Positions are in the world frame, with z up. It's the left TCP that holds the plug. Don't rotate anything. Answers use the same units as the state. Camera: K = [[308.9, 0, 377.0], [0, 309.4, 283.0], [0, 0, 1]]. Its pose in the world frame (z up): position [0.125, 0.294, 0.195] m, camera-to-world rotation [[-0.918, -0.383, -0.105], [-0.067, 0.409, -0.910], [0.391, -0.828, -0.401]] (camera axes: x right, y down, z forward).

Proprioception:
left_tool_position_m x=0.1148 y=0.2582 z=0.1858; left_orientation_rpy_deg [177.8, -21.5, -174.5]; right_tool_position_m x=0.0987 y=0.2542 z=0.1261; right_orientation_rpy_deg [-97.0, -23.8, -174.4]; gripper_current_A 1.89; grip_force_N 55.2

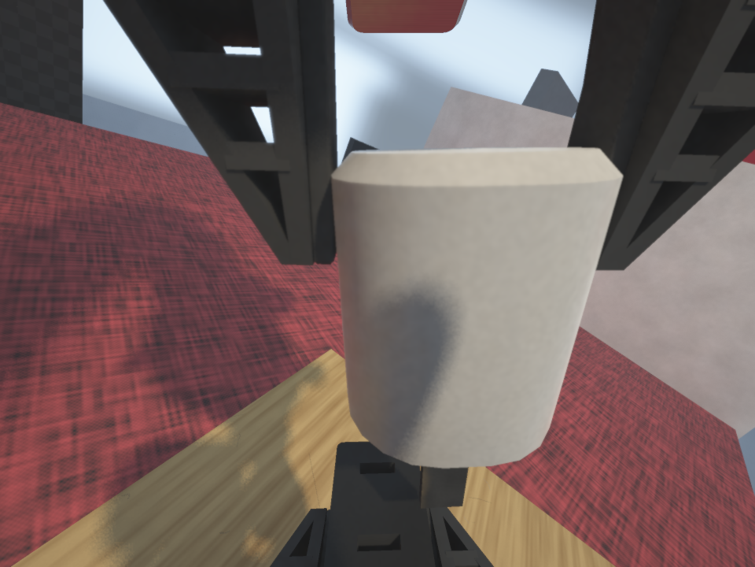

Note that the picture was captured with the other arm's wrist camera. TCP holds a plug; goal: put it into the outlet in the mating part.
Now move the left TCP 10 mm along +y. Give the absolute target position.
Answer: x=0.1148 y=0.2682 z=0.1858
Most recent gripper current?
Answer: 1.89 A
